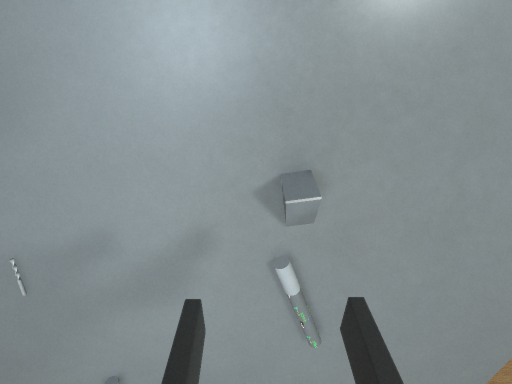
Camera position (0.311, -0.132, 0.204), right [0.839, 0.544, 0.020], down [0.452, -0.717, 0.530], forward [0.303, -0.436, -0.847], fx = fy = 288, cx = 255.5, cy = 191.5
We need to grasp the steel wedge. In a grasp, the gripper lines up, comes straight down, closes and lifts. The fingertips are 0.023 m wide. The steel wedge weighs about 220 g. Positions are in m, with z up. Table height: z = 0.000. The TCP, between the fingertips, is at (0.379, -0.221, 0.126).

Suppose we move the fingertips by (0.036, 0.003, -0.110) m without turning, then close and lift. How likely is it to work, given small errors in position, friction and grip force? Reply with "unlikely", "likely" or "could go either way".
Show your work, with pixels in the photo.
Open fingertips: (265, 203) and (341, 203)
Their height above the table: 0.016 m
Way in: clear.
The fingers overlap it by 0.020 m from their tips.
Width at the pads: 0.027 m
Once gripped, the pads press on it head-on.
Weight: about 220 g
Center of mass: (299, 200), 0.001 m horizontally from the middle of where it's gripped
The pads can hold that.
Answer: likely

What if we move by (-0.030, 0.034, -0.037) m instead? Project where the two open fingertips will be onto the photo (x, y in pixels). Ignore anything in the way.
(189, 182) and (321, 182)

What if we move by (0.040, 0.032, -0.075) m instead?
(297, 206) and (390, 205)

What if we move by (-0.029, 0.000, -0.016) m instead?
(151, 263) and (286, 261)

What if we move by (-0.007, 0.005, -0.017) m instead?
(200, 272) and (330, 271)
